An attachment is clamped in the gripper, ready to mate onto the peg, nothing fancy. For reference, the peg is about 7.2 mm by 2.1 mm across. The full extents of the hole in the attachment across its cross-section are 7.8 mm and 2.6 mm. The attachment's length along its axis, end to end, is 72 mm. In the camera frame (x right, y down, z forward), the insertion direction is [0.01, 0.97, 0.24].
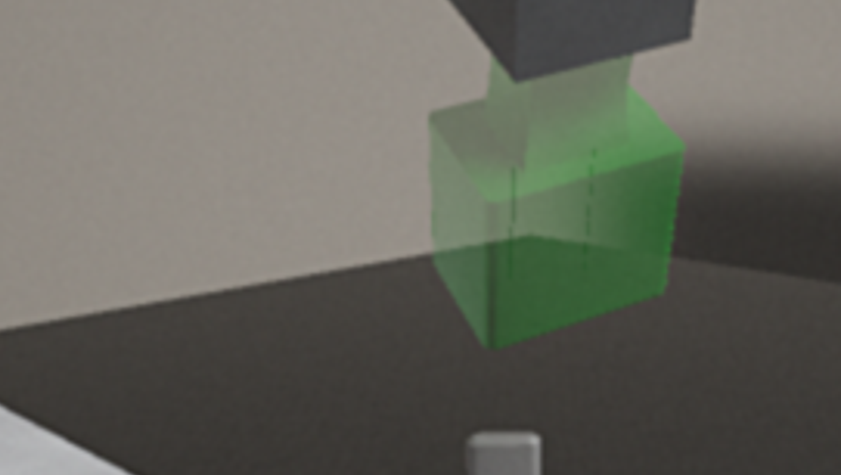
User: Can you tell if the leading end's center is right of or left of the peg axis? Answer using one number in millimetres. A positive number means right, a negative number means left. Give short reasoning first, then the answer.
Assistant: Leading end at (547, 276), peg at (503, 435)
Gap along the axis ≈ 16.1 mm
Pushed straight on, it lands at (548, 429)
Its miss has a component of 45.0 px right
Scale that way ≈ 10.04 px/mm
Offset = 45.0 / 10.04 = 4.5 mm
Answer: +4.5
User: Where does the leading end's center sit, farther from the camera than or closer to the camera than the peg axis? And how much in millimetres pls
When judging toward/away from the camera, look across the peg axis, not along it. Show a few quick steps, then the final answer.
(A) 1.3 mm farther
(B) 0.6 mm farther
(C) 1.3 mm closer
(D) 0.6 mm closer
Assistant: Leading end at (547, 276), peg at (503, 435)
Gap along the axis ≈ 16.1 mm
Pushed straight on, it lands at (548, 429)
Its miss has a component of 5.9 px farther from the camera
Scale that way ≈ 4.43 px/mm
Offset = 5.9 / 4.43 = 1.3 mm
Answer: A
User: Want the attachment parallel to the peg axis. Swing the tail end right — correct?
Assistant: No
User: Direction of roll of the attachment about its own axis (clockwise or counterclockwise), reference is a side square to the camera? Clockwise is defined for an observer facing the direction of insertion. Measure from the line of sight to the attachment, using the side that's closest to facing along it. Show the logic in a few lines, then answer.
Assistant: Across its leading end, its midline runs from (457, 304) to (632, 249)
Square to the camera, that would run from (449, 271) to (645, 281)
So it's rolled about 28° counterclockwise
Answer: Counterclockwise
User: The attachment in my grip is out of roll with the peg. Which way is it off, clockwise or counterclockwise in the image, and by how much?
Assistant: Counterclockwise, by 24°.
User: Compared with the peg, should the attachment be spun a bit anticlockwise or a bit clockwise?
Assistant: clockwise
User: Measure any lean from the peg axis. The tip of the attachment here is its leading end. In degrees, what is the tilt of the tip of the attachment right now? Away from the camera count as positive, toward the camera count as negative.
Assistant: +25°
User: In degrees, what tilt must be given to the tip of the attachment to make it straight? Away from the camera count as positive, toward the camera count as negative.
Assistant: -25°
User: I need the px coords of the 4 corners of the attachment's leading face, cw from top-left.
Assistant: (429, 259), (599, 208), (667, 294), (487, 354)
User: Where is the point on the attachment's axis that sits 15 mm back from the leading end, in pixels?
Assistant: (553, 154)
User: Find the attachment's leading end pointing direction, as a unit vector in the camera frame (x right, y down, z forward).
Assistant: [-0.04, 0.77, 0.64]
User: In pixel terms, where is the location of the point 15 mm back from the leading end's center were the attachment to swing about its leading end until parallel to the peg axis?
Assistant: (546, 124)
